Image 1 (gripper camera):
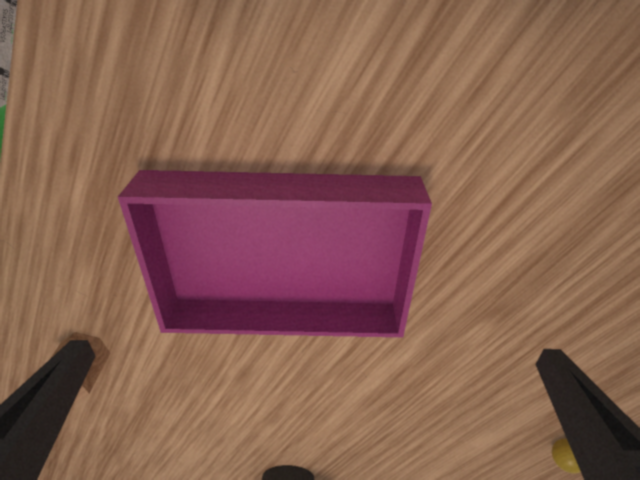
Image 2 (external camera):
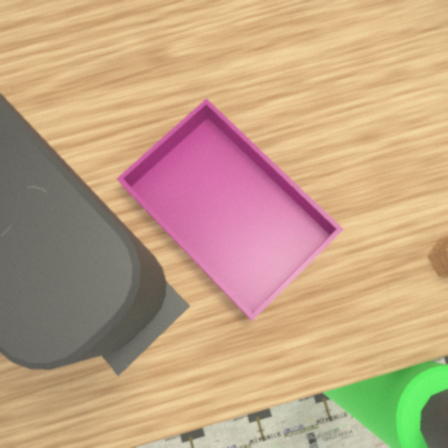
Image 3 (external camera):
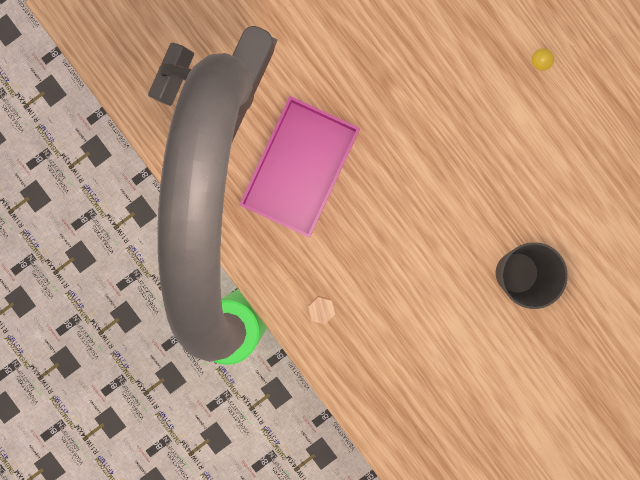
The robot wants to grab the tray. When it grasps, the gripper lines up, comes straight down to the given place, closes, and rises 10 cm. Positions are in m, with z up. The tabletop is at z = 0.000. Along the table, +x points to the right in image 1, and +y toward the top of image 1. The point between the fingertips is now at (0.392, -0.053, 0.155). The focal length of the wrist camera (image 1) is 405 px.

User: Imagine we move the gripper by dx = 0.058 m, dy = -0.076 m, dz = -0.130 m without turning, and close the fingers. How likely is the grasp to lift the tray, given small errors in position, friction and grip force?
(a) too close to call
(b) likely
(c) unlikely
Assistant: b
